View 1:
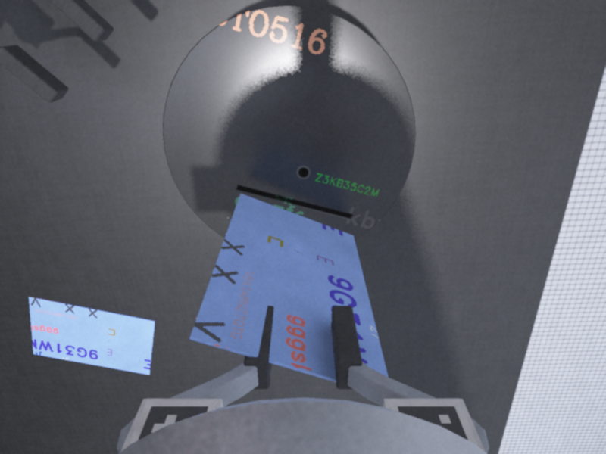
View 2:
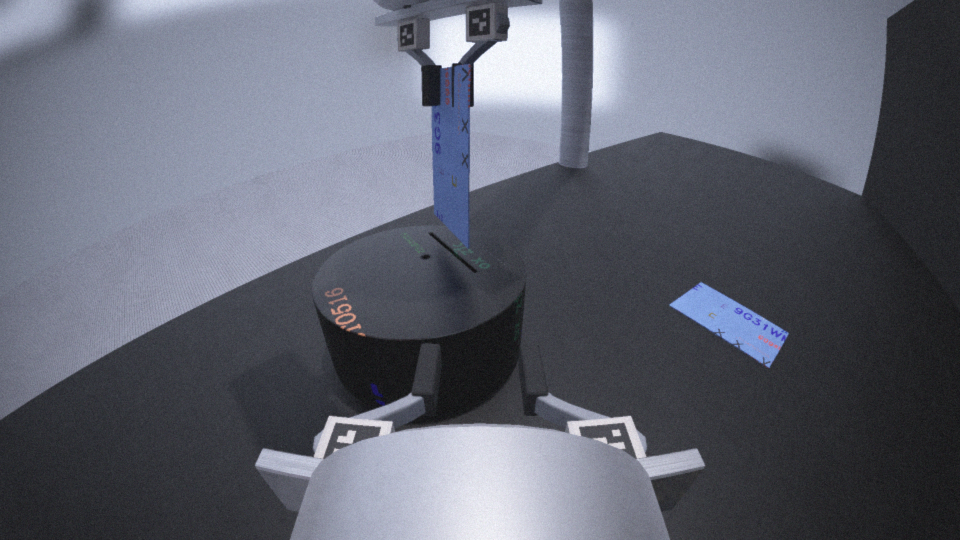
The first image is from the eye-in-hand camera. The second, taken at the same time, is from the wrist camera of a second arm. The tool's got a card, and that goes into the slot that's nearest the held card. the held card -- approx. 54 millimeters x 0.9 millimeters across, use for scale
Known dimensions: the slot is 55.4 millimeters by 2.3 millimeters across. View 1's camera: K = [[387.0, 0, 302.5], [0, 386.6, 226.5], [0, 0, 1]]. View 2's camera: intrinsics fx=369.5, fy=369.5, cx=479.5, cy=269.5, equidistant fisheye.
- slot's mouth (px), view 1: (294, 202)
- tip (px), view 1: (298, 215)
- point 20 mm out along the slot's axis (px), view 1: (293, 220)
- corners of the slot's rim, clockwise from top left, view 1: (237, 185), (351, 214), (350, 219), (236, 190)
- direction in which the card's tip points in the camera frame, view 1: [0.00, -0.47, 0.88]
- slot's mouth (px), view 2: (451, 250)
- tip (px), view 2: (449, 229)
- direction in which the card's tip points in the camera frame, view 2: [-0.01, 0.88, 0.48]
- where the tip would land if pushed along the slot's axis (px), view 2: (450, 248)
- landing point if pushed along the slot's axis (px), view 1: (298, 205)

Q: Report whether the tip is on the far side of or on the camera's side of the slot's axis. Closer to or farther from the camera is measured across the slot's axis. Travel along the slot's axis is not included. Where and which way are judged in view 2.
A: far side

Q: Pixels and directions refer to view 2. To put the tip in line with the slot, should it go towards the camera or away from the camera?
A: towards

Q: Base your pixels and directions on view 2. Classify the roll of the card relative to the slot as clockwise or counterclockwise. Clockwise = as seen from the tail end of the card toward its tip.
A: clockwise

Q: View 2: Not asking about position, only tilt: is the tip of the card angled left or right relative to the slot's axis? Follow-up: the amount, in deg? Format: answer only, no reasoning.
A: 1 degree left

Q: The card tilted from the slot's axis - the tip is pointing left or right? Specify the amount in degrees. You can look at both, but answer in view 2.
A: 1 degree left

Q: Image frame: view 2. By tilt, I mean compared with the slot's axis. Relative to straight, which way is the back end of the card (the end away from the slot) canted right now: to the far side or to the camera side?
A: Far side

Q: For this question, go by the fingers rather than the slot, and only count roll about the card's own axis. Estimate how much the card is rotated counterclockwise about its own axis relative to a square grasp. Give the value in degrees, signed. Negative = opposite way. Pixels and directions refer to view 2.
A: -23

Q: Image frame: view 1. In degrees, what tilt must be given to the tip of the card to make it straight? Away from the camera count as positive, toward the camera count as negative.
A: +2°

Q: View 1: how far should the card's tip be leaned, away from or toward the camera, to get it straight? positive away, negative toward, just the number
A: +2°
